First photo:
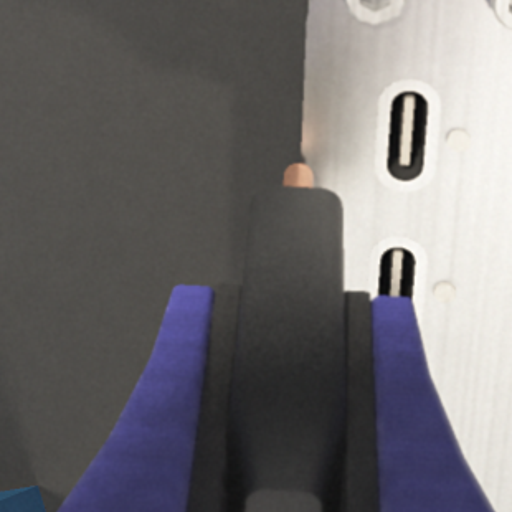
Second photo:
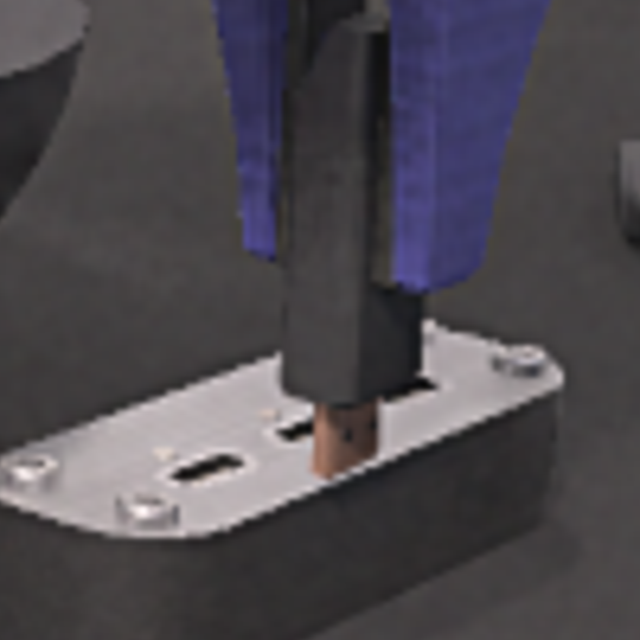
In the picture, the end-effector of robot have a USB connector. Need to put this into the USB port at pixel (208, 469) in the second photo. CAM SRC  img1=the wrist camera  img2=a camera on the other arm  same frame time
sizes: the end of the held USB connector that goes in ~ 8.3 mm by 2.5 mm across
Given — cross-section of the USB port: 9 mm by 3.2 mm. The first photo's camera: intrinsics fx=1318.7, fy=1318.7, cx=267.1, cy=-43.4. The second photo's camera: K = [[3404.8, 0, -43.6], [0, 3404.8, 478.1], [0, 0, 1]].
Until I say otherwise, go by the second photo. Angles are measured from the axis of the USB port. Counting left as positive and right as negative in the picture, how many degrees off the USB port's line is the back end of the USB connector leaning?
2°

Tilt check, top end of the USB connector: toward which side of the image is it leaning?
Left

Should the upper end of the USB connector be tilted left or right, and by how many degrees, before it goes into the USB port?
Right, 2 degrees

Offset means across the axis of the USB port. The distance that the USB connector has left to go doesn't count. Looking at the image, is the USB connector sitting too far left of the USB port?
No
